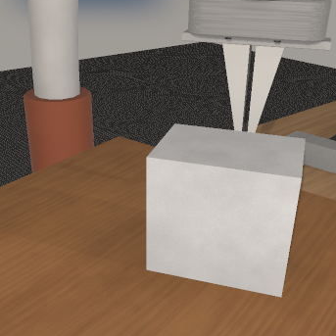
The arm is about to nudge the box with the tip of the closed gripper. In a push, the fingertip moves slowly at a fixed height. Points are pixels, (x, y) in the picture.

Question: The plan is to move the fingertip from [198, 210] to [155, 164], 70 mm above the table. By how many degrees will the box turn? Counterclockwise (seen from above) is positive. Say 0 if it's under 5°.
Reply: -23
